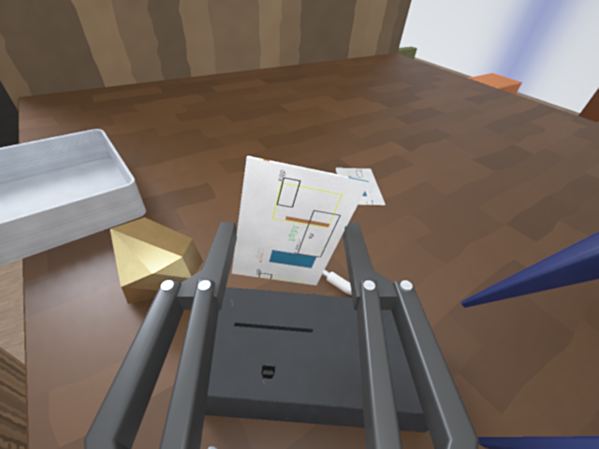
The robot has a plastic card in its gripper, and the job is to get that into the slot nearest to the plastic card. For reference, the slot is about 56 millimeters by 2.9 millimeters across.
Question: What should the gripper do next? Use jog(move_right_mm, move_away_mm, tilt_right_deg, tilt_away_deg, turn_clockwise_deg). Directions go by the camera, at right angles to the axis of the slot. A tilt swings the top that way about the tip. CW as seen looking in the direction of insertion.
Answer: jog(-0.2, -9.5, -9, 3, 3)
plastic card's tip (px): (274, 279)
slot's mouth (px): (273, 327)
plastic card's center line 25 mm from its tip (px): (282, 255)
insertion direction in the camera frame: [-0.07, 0.73, 0.68]
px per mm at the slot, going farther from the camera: 1.3
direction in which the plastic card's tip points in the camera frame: [-0.23, 0.68, 0.70]
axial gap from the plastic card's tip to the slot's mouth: 44.4 mm
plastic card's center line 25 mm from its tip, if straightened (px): (275, 252)
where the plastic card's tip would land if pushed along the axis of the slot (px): (274, 315)
